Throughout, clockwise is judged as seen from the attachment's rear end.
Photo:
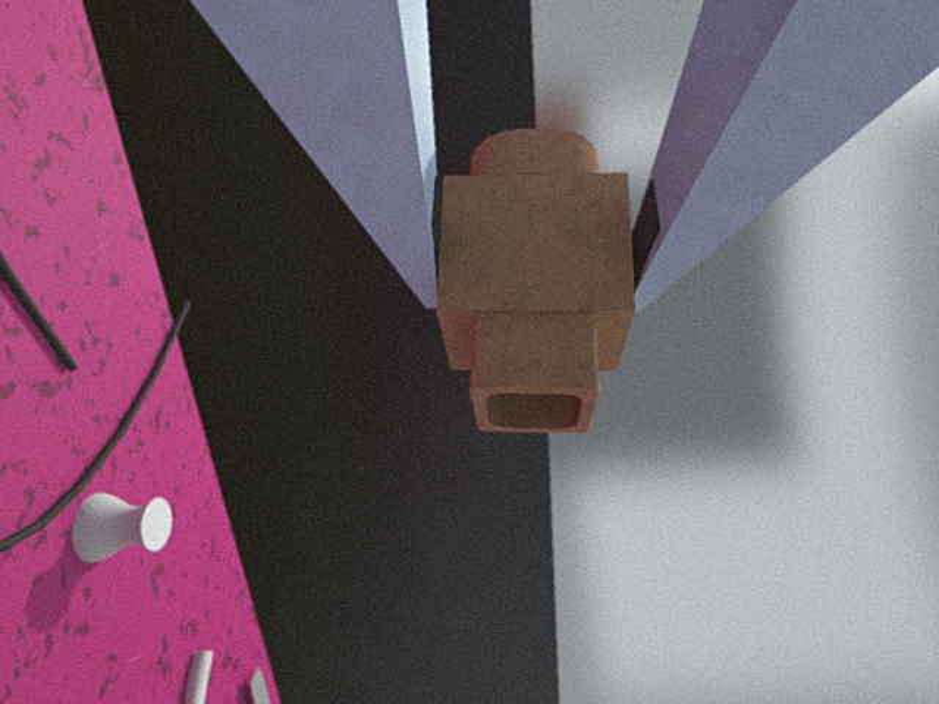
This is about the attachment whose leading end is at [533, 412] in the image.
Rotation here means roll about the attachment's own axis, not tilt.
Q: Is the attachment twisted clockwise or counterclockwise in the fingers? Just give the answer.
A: Clockwise
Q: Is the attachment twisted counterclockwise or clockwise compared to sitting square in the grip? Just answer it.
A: Clockwise
